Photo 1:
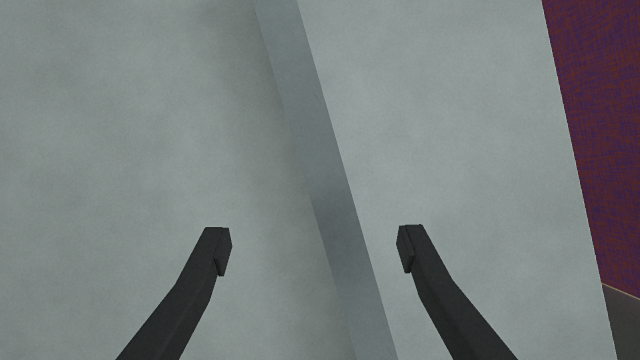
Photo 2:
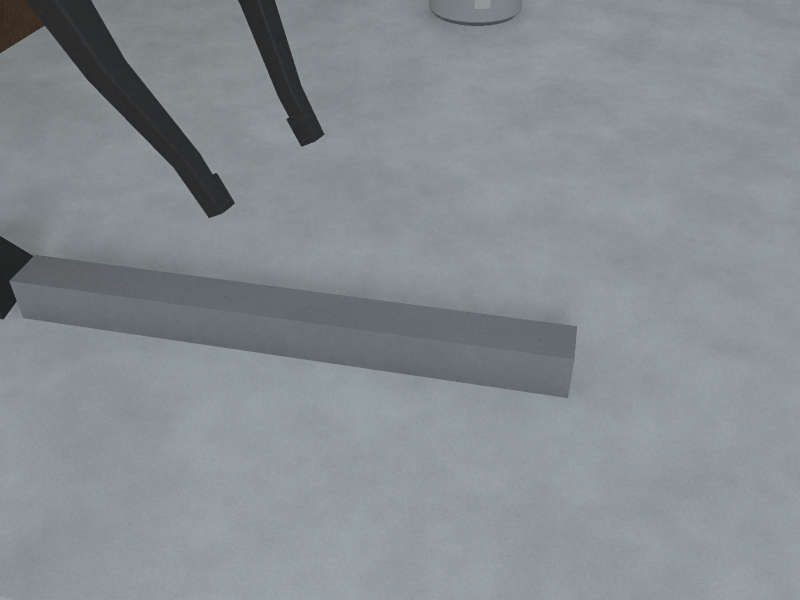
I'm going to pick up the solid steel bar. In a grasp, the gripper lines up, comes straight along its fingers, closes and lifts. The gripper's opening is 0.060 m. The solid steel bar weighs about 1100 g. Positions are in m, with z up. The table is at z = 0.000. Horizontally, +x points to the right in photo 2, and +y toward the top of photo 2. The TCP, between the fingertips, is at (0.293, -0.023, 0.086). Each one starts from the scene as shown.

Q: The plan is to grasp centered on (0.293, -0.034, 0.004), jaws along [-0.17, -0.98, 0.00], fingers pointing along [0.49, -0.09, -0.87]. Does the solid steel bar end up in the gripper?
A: Yes.

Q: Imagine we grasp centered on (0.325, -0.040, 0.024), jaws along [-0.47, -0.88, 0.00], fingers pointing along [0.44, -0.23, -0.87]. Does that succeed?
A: No

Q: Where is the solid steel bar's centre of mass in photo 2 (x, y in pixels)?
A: (284, 322)

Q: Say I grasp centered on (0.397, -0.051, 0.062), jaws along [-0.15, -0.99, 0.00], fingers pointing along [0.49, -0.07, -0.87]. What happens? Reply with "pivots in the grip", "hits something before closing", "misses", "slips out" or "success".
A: misses

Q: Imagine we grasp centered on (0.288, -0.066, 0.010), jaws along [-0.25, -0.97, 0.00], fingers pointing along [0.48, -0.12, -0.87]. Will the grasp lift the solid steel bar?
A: No.

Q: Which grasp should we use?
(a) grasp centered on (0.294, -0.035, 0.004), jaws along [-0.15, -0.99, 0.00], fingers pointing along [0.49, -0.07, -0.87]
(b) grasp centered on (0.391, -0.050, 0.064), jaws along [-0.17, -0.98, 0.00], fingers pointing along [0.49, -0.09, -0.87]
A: (a)

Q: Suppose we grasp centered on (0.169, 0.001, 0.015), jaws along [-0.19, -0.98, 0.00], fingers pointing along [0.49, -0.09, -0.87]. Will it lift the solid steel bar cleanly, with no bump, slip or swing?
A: No

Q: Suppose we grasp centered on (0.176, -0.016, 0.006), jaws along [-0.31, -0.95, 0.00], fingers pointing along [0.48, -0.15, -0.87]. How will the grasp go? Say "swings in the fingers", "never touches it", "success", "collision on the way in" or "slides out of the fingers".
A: swings in the fingers

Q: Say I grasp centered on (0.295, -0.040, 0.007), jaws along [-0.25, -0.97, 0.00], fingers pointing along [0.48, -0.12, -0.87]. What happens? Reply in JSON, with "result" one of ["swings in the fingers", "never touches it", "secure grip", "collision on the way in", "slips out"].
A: {"result": "secure grip"}

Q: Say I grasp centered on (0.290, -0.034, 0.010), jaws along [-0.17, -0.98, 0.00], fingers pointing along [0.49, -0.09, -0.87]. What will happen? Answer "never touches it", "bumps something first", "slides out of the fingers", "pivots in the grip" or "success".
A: success
